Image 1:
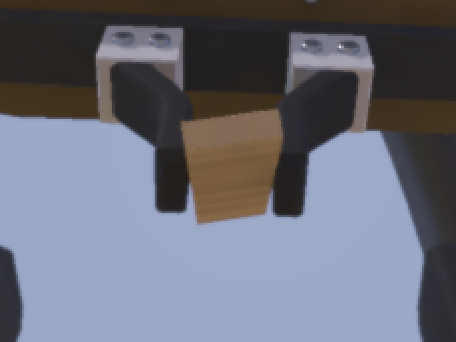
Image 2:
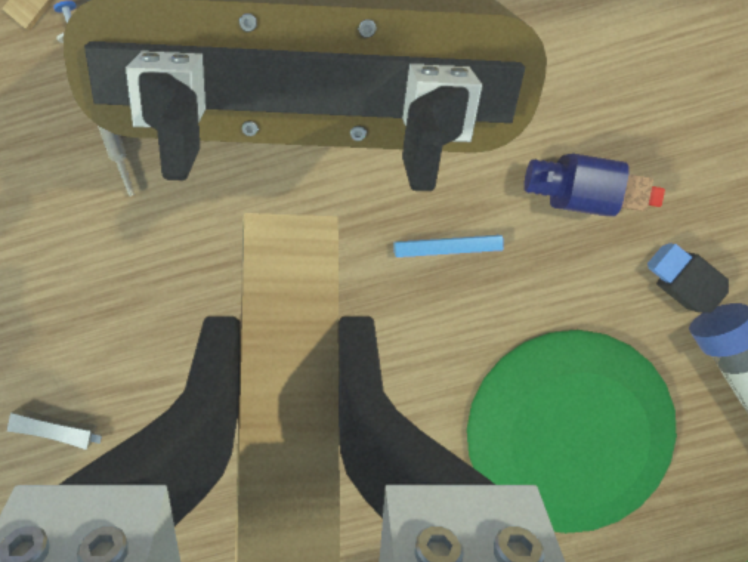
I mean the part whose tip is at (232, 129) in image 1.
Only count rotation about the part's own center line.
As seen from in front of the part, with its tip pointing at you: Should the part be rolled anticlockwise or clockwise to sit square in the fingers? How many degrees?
10.9° clockwise
